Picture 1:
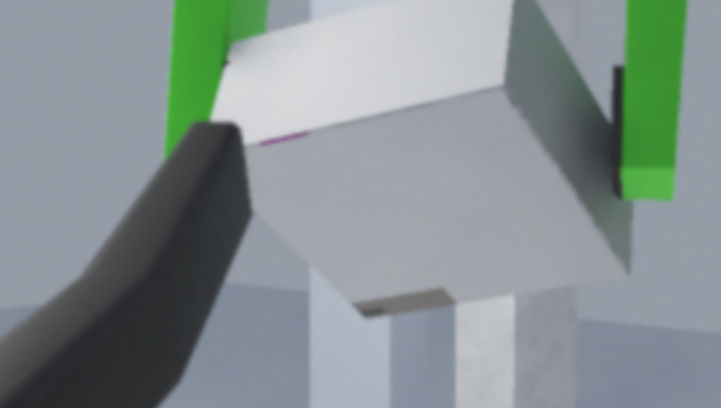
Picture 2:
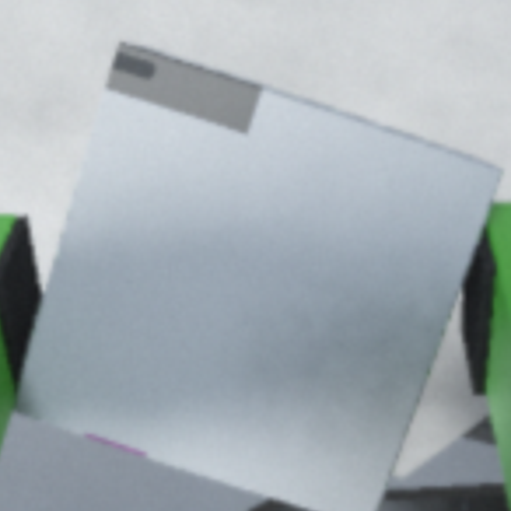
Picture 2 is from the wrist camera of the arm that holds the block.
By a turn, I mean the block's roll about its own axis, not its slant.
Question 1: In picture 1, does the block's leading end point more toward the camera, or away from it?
toward

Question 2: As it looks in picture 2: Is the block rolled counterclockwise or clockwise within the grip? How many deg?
clockwise, 20 degrees

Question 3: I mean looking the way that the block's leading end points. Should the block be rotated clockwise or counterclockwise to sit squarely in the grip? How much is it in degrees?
counterclockwise, 20 degrees

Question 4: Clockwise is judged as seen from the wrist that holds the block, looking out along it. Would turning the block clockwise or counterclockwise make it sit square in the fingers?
counterclockwise

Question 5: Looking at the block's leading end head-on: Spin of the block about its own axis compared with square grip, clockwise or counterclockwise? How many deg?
counterclockwise, 20 degrees
